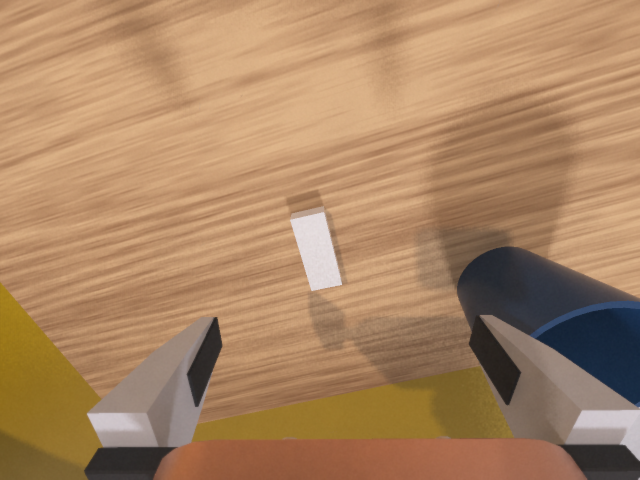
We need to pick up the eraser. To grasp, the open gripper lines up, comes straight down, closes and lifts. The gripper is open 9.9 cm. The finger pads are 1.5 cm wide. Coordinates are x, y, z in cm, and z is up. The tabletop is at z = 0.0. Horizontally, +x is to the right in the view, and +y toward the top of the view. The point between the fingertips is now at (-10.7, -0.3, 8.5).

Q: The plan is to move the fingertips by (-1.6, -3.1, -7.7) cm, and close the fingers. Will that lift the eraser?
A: Yes
